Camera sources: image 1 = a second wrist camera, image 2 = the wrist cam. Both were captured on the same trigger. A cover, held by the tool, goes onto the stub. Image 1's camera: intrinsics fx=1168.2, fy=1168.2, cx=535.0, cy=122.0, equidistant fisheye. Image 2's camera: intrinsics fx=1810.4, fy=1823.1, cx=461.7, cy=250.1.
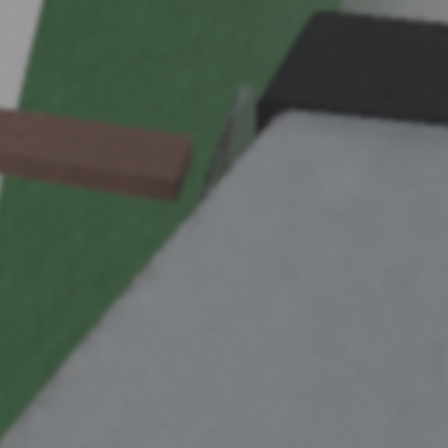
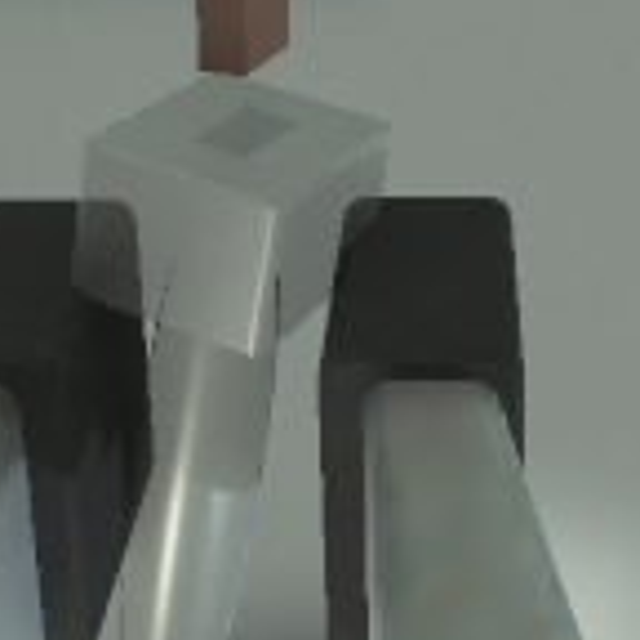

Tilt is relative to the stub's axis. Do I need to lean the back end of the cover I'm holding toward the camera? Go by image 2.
Yes.
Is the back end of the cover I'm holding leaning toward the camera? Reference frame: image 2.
No.
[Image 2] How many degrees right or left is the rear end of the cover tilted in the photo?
8.3° left.
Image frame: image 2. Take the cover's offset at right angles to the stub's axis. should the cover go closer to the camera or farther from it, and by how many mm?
farther from the camera, 2.7 mm
